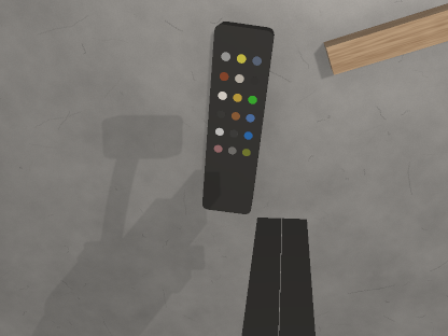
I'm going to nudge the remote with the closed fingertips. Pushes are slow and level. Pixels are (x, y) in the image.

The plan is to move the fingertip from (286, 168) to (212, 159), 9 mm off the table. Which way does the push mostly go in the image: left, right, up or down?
left

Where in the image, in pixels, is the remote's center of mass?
(236, 124)

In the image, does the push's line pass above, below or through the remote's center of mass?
Below it

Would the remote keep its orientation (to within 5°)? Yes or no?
No
